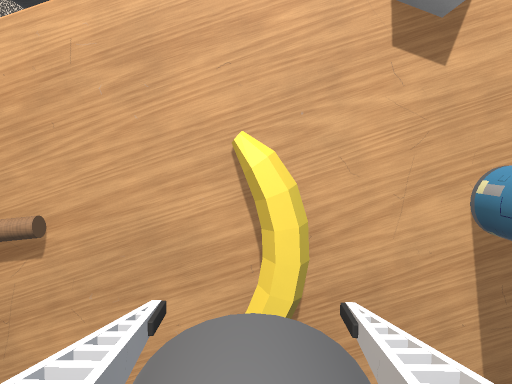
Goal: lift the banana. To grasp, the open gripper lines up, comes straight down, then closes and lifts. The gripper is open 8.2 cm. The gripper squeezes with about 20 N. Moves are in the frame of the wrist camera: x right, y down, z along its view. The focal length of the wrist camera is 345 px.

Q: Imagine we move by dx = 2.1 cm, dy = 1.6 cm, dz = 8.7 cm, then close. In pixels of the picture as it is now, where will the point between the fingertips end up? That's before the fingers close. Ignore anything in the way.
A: (283, 289)

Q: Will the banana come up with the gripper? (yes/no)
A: yes

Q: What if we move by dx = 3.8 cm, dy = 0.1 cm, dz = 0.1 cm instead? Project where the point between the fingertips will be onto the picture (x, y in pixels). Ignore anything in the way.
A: (332, 309)

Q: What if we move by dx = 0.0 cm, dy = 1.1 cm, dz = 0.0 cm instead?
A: (253, 331)

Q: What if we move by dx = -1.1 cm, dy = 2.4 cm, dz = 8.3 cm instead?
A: (238, 302)

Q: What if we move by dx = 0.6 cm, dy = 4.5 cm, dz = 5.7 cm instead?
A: (262, 348)

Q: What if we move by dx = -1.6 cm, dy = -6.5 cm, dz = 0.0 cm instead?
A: (219, 169)

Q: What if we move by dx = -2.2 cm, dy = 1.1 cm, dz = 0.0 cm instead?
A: (207, 331)

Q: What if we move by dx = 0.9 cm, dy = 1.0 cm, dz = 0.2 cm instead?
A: (272, 328)

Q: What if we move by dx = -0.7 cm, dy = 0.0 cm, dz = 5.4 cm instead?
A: (243, 278)
